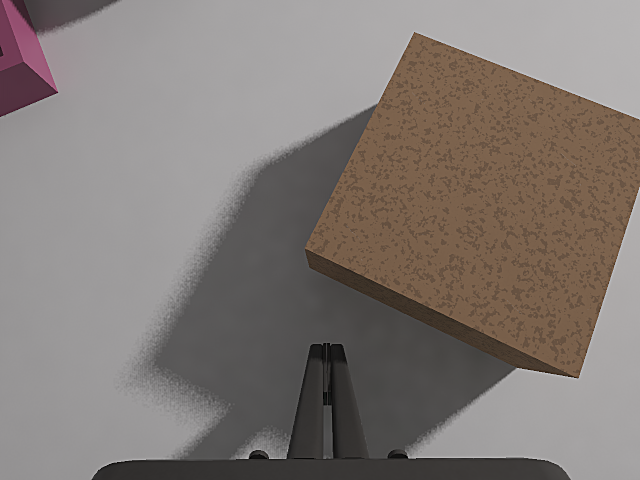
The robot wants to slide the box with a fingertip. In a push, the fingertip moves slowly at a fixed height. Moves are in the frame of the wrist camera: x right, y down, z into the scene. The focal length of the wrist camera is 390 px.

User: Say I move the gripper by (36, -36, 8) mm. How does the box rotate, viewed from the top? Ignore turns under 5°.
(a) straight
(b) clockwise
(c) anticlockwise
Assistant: a
